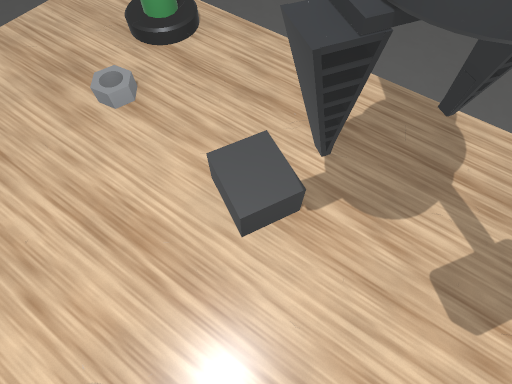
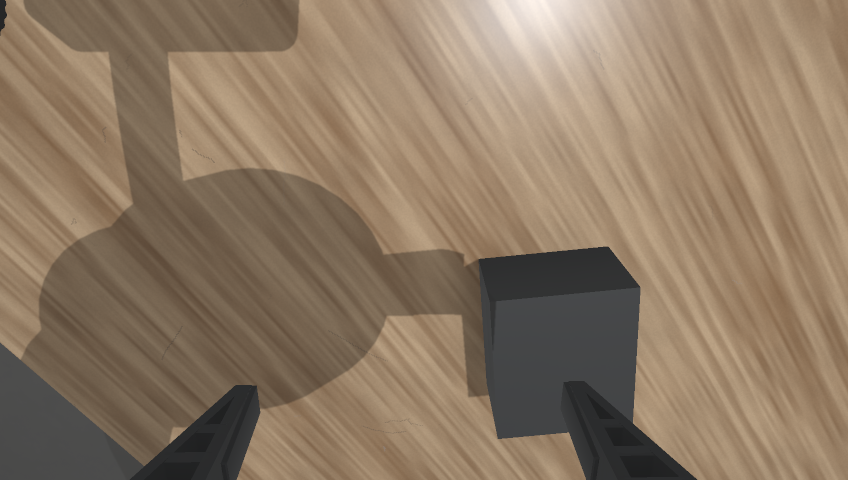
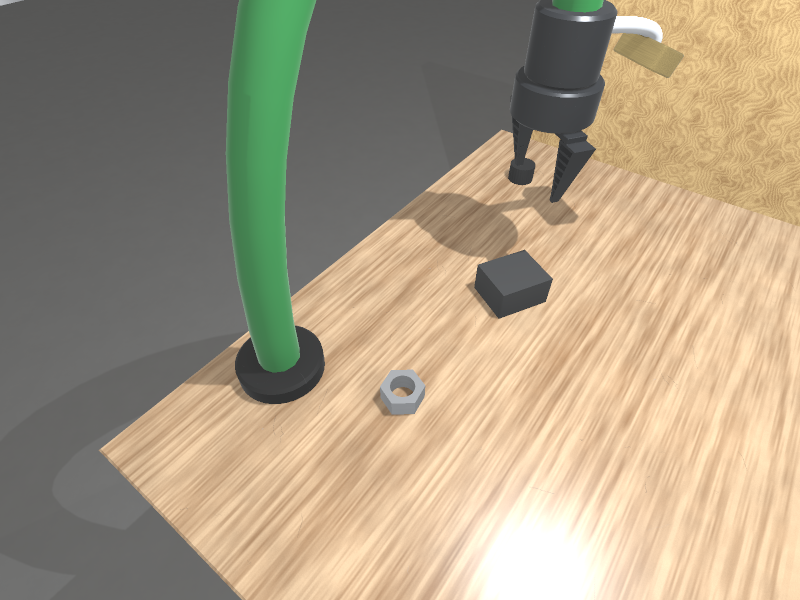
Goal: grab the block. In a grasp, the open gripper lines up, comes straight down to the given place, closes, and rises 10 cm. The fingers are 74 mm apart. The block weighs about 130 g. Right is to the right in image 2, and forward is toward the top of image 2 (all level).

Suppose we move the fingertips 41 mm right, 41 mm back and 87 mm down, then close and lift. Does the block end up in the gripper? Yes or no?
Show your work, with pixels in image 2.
Open fingertips: (422, 342) and (600, 340)
Their height above the table: 24 mm
Way in: a finger hits the block at (614, 351).
Answer: No

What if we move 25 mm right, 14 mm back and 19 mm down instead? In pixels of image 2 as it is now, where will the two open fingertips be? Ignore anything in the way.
(368, 394) and (626, 391)

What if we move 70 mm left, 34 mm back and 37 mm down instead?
(80, 414) and (310, 411)
